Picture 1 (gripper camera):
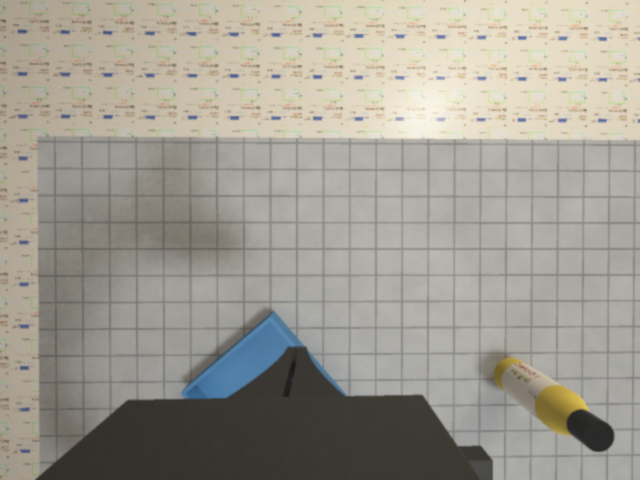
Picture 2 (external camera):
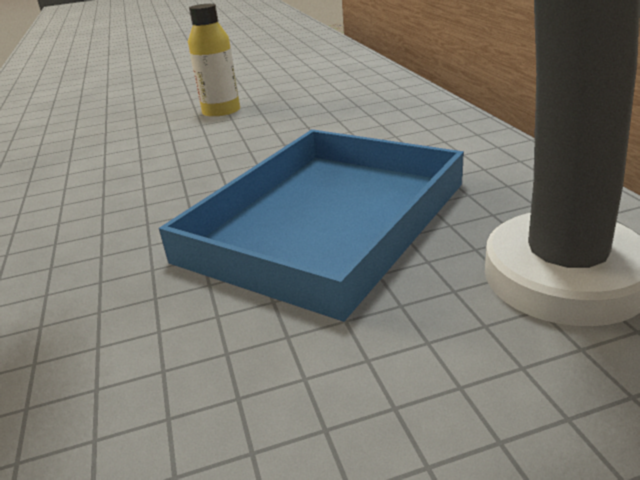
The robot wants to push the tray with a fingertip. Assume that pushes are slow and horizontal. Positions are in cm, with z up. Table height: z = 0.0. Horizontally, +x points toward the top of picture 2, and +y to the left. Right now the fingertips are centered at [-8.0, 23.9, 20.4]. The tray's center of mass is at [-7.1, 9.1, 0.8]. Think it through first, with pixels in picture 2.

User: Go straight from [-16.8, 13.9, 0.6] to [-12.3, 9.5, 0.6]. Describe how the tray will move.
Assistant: Center of mass: [325, 211]
Path: [243, 301] to [320, 253]
Looking along the push, its line passes 3.4 cm right of the center of mass.
Pushing on the right turns it counterclockwise.
Answer: It slides, and turns counterclockwise by about 10° (seen from above).
